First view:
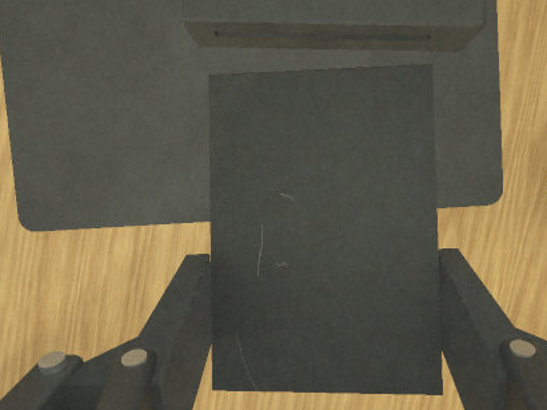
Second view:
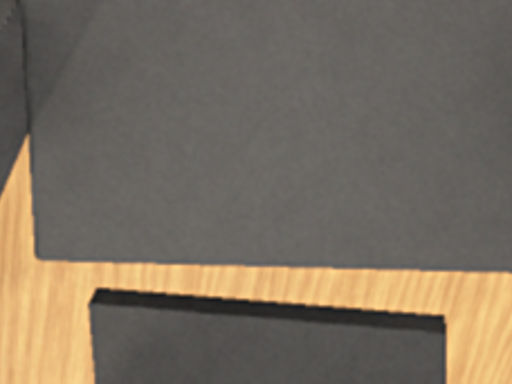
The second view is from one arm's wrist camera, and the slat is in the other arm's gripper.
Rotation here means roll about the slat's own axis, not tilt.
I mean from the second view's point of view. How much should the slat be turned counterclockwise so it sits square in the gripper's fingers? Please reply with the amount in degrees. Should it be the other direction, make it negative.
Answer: 7

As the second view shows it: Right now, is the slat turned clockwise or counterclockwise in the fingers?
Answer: clockwise
